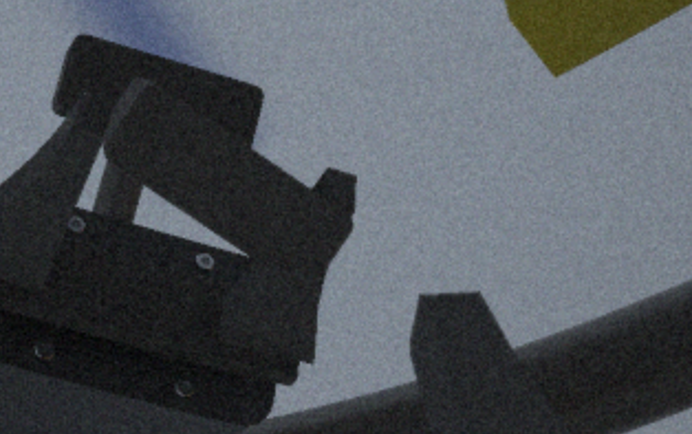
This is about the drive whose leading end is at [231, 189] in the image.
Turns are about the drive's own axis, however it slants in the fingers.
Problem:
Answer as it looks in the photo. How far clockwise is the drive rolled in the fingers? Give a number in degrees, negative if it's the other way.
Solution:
+17.3
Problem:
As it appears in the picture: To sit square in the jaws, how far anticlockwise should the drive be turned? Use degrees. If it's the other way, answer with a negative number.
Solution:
+17.3
